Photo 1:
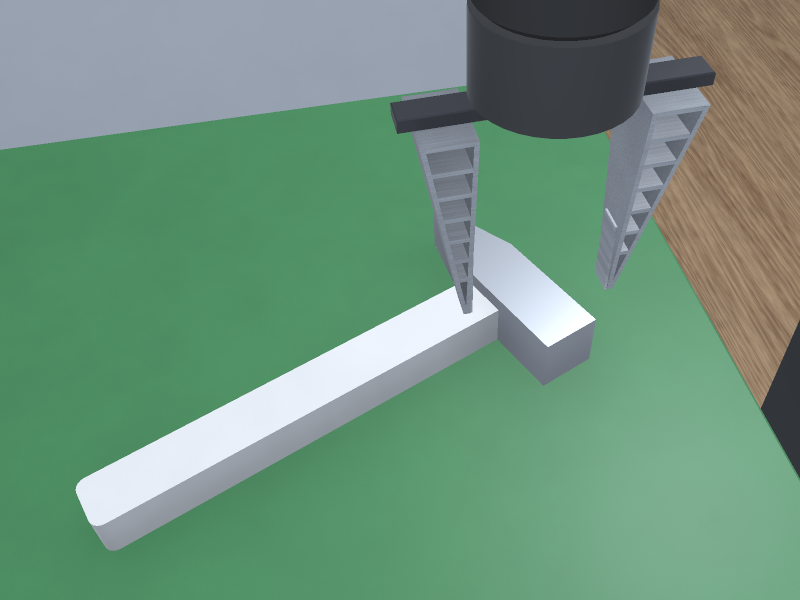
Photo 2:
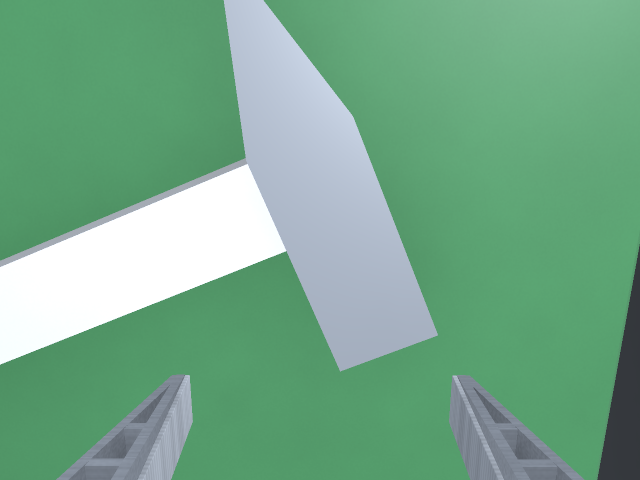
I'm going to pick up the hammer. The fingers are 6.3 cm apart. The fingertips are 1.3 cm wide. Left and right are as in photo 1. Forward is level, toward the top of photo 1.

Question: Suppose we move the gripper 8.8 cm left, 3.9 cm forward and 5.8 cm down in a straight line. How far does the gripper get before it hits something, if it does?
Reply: About 6.1 cm
